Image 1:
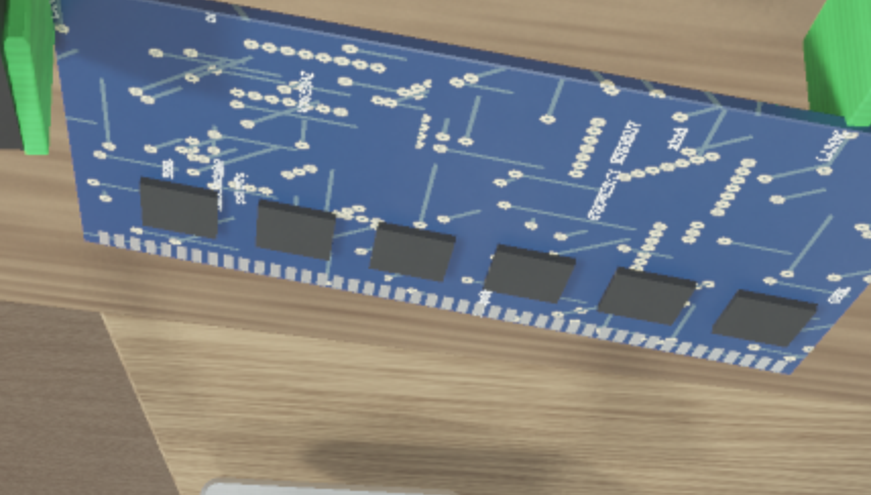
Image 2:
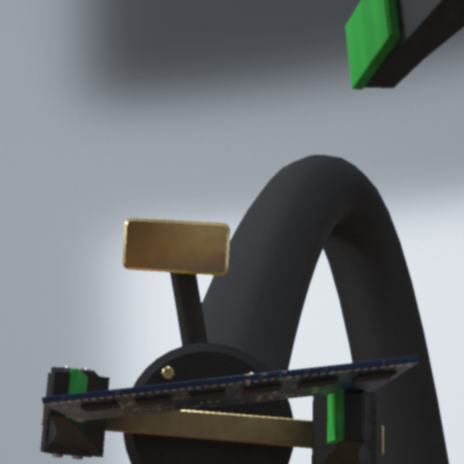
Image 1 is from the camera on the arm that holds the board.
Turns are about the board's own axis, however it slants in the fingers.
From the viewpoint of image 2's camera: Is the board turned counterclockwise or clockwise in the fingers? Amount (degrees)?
11° counterclockwise
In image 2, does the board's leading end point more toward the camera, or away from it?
Toward
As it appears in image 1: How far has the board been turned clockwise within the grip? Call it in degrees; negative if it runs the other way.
+11
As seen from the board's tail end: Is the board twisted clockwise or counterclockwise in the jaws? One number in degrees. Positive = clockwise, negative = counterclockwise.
+11
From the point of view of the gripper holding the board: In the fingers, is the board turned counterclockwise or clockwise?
Clockwise
